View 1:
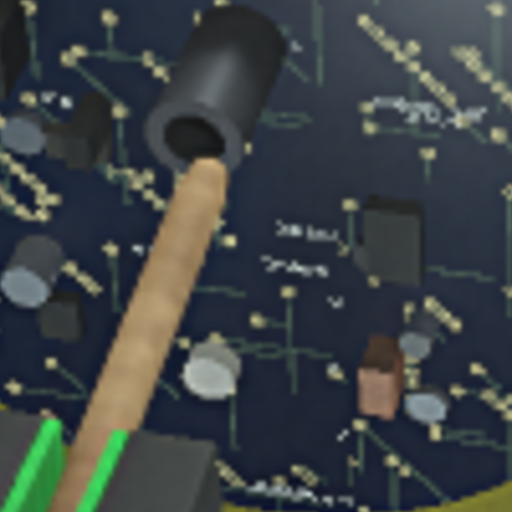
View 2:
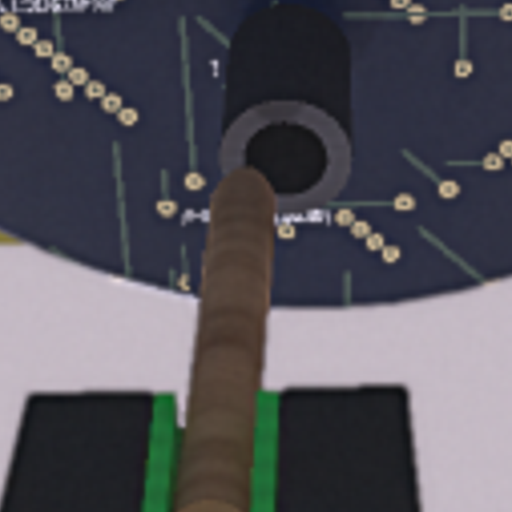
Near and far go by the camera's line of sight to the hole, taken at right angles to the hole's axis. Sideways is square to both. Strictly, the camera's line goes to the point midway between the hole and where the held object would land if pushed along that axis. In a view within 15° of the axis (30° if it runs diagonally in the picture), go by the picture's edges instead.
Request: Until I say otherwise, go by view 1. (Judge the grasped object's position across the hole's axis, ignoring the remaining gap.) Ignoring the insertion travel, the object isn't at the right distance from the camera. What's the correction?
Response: Move it farther from the camera.
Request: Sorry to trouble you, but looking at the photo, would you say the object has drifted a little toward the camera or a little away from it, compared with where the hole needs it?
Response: toward
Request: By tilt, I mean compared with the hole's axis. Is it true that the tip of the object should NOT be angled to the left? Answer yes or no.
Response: yes
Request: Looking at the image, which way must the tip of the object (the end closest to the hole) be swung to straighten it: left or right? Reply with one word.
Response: right
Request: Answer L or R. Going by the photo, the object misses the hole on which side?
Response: R
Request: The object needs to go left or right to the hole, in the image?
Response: Left
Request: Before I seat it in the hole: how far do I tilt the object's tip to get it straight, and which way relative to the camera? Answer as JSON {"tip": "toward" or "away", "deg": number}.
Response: {"tip": "away", "deg": 6}
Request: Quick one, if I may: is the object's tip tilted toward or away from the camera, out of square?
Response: Toward
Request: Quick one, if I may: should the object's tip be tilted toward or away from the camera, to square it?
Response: Away
